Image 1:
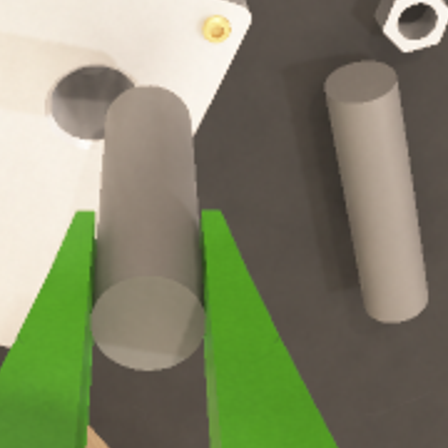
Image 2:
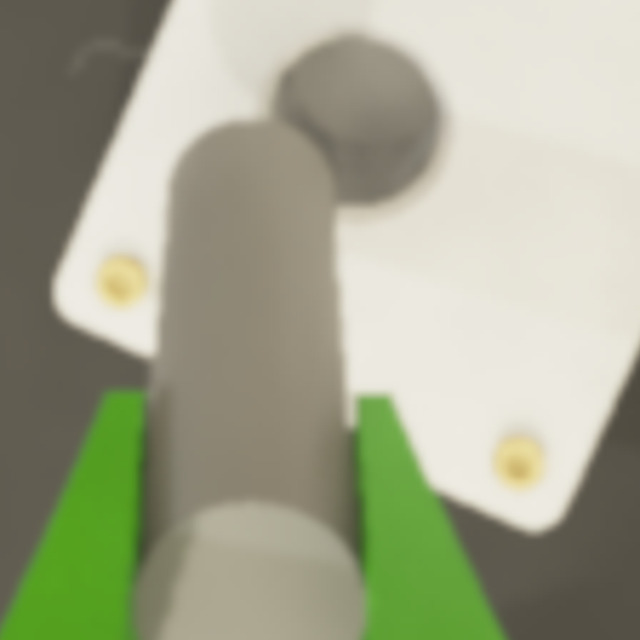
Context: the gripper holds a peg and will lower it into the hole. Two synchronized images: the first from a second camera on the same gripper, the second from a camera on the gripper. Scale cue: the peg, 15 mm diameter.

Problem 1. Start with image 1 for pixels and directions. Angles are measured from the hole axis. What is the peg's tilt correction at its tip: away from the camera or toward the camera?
The tip needs 10° toward the camera.
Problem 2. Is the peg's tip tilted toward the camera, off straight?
No.
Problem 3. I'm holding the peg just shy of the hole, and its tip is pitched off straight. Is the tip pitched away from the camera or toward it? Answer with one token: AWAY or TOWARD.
AWAY
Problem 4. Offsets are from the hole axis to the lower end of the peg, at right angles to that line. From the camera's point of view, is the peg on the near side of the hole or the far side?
The near side.
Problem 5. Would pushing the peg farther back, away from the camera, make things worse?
No
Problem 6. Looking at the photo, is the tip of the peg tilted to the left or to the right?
To the right.
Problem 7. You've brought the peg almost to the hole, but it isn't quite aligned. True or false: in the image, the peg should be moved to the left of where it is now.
True
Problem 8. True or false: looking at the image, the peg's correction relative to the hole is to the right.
False
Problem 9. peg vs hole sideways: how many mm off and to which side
8.7 mm, right
